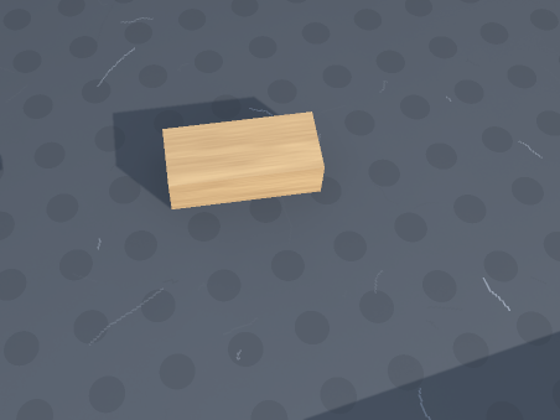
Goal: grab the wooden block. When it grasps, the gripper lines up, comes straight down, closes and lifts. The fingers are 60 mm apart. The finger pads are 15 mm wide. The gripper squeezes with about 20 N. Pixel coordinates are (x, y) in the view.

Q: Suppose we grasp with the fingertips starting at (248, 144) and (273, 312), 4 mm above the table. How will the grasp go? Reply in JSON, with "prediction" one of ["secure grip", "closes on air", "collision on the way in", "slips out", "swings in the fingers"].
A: {"prediction": "collision on the way in"}
